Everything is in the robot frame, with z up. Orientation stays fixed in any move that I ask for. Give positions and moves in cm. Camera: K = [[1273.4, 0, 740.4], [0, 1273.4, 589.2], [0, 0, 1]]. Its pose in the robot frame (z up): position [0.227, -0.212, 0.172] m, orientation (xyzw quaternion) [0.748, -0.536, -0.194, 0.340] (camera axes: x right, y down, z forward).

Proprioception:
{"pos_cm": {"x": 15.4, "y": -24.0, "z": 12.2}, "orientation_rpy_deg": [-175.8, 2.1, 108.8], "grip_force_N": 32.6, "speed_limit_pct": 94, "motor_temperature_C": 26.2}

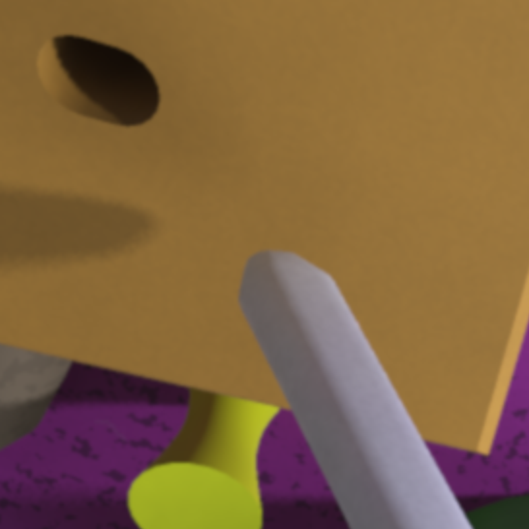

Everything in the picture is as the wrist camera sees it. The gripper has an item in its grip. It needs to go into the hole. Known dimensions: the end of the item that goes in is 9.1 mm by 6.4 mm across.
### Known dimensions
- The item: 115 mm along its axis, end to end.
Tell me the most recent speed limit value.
94%
